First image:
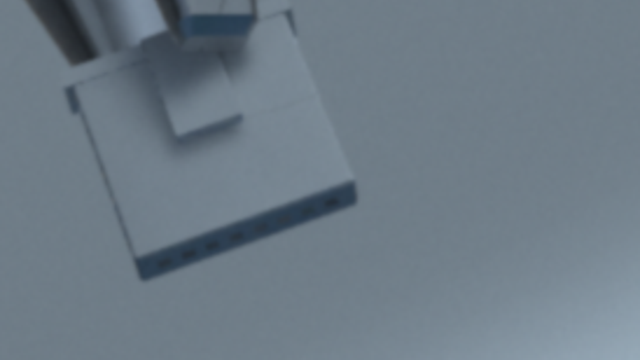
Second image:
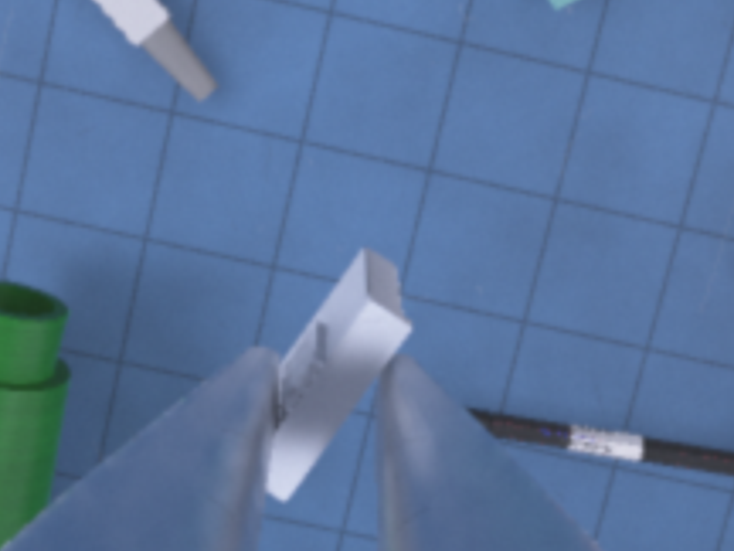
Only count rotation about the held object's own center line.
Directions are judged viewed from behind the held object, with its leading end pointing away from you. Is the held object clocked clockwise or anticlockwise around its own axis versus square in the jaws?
clockwise
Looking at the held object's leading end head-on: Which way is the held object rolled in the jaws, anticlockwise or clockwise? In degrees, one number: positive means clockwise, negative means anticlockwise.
-31
